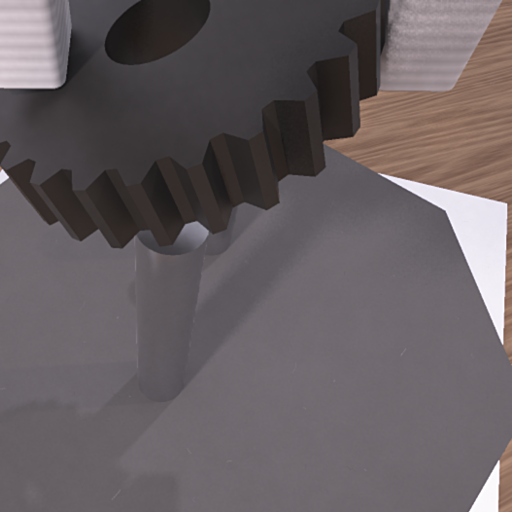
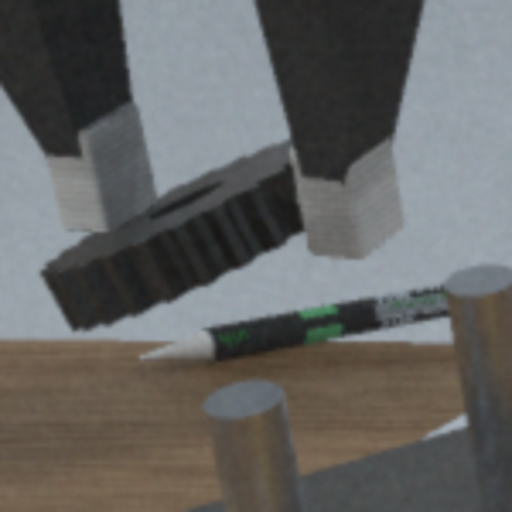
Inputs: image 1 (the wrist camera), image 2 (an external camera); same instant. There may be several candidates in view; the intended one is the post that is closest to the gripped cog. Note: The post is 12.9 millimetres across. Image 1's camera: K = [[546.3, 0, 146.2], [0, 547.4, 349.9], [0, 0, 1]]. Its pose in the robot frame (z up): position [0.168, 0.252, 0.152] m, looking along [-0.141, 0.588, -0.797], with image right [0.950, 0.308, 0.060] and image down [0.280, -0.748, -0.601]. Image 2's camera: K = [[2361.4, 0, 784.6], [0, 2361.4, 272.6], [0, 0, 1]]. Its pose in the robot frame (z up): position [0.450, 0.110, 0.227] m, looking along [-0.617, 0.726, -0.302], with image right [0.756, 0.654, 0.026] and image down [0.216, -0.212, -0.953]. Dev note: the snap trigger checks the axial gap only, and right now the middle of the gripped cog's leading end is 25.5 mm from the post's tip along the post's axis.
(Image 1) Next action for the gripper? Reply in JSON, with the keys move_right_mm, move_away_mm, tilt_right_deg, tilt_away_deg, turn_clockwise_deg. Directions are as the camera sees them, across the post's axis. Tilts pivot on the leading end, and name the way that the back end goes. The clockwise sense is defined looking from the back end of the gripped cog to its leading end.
{"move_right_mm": 0.0, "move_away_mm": -0.1, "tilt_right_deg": 21, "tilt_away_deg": 1, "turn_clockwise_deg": 0}
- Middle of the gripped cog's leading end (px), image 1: (181, 94)
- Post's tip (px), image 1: (171, 225)
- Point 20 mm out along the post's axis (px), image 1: (178, 129)
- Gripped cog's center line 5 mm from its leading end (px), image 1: (169, 61)
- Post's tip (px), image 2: (243, 399)
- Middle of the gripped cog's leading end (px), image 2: (214, 256)
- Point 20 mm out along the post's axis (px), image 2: (220, 287)
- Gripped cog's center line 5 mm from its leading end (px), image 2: (200, 228)
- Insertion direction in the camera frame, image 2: [0.08, 0.90, 0.42]
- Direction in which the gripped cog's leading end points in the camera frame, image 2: [0.41, 0.88, 0.25]
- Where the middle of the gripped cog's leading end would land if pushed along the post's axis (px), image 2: (244, 399)
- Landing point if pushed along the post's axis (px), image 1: (172, 225)
